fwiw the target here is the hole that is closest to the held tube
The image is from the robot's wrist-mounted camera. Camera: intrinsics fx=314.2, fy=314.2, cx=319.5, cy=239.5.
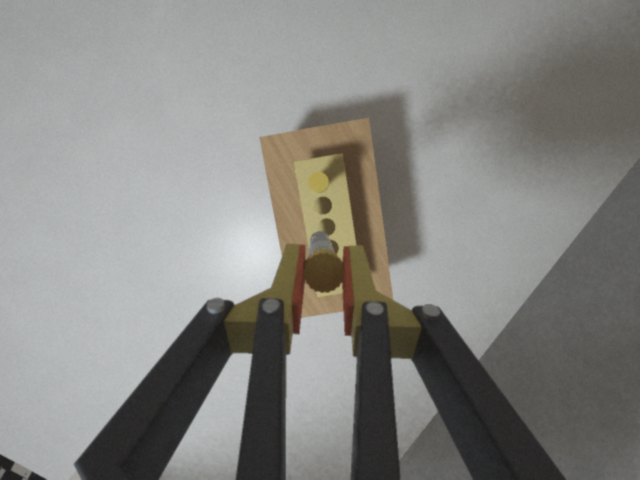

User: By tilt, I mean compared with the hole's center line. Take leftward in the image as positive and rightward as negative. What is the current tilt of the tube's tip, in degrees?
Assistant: 2°
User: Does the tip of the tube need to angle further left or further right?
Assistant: Further right
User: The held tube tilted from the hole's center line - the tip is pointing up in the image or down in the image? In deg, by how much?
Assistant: 0°
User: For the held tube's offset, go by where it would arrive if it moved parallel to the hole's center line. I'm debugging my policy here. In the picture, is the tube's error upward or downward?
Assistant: Upward
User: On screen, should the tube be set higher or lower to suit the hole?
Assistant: lower
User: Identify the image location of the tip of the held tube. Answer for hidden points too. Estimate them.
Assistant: (319, 241)
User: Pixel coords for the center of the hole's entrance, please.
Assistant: (326, 227)
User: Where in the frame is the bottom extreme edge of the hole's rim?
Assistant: (326, 236)
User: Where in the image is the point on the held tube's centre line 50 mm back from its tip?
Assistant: (322, 261)
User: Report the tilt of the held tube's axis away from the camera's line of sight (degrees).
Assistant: 9°
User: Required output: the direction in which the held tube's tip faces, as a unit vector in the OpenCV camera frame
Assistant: [-0.02, -0.16, 0.99]
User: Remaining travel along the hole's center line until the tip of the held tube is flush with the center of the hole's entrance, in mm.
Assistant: Can't tell exactly when looking along the axis: about 63 to 90 mm. A look from the side would help.
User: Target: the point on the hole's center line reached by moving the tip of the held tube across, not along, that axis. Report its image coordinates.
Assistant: (326, 244)
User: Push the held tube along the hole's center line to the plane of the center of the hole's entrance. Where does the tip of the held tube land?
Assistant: (321, 224)
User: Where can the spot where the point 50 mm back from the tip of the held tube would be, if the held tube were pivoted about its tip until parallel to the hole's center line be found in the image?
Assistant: (317, 261)
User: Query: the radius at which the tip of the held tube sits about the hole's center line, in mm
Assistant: 4 mm
